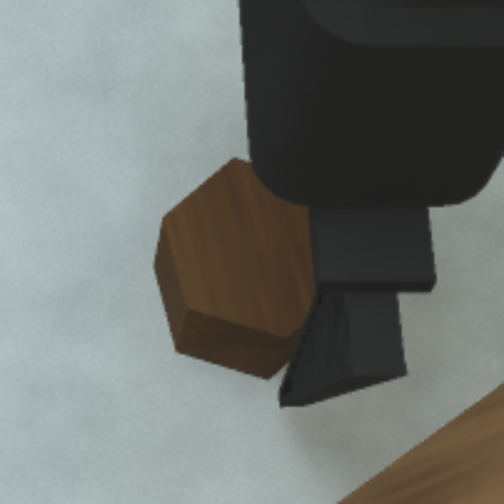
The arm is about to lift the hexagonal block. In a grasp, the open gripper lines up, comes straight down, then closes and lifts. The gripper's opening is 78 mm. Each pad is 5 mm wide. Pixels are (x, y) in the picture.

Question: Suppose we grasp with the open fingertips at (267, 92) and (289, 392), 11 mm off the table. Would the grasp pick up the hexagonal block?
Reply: Yes.
